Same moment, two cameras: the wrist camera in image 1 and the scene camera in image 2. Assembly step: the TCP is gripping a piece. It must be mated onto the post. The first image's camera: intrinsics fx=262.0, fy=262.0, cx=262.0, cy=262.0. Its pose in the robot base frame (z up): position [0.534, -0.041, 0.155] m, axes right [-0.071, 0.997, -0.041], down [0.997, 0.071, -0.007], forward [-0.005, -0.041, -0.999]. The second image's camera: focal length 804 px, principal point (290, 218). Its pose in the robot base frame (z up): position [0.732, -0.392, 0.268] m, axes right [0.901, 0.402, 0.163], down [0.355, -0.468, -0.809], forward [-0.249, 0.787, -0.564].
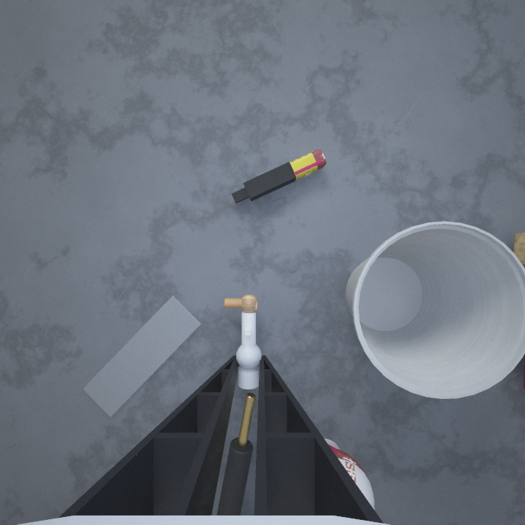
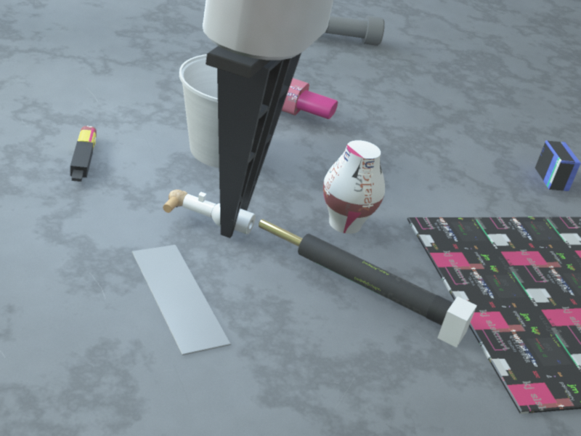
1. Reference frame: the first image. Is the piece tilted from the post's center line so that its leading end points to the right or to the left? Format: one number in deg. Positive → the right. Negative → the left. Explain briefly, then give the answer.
Leading end at (248, 384)
50 mm back along its center line: (248, 294)
If it were straight, that would be at (265, 296)
The difference has a component of 16.5 px to the left
At about 1.79 px/mm, that's 16.5 / 1.79 = 9.2 mm
Its back end leans asin(9.2 / 50) = 11° that way, so its leading end points to the right
=> 11

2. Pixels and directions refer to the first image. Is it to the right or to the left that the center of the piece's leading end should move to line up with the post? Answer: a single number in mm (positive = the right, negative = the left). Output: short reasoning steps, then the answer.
Leading end at (248, 384), post at (251, 394)
Gap along the axis ≈ 4.4 mm
Pushed straight on, it lands at (247, 392)
Its miss has a component of 4.2 px to the left
Scale that way ≈ 1.81 px/mm
Offset = 4.2 / 1.81 = 2.3 mm
=> 2.3

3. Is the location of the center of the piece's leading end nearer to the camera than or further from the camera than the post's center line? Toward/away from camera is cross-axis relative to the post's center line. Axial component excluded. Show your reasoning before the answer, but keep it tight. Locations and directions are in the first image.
The first image: leading end at (248, 384), post at (251, 394)
The second image: leading end at (251, 224), post at (260, 222)
Let g be the gap along the axis, d the offset away from the first image's camera, and s the offset to the right in the first image
s ≈ -2.3 mm
In the first image it looks 4.8 mm out along the axis: 0.89 g + 0.45 d = 4.8
In the second image it looks 3.0 mm across the axis (down is positive): 0.79 d - 0.62 s = 3.0
Solving: g = 4.4 mm, d = 2.0 mm
=> further
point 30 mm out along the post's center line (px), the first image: (261, 341)
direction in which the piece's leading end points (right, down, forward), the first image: [0.00, 1.00, 0.00]
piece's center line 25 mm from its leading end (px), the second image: (210, 209)
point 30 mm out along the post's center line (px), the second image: (216, 201)
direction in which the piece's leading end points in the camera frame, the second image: [0.93, 0.33, -0.19]
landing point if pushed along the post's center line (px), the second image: (257, 227)
